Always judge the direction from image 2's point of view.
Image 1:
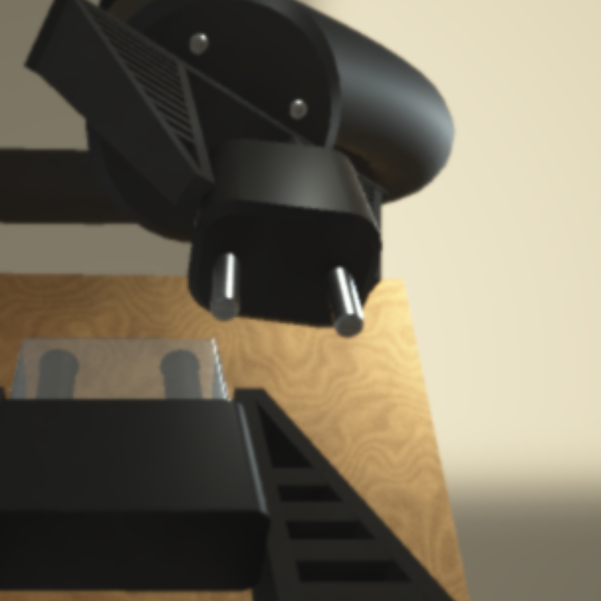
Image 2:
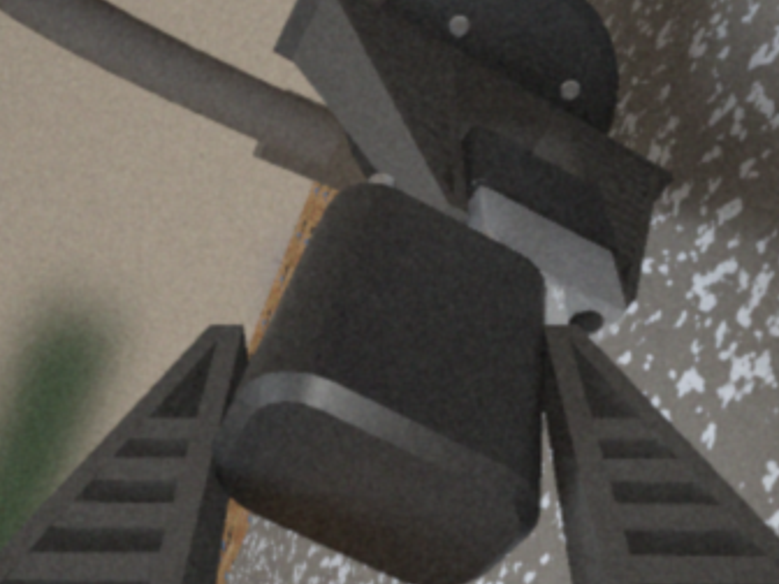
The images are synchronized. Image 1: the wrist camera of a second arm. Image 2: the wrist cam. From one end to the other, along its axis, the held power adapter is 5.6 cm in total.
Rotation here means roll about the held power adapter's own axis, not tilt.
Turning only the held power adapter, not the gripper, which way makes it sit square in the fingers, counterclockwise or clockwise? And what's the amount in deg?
Counterclockwise, 26.6 degrees
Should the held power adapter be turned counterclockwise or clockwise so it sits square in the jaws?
Counterclockwise
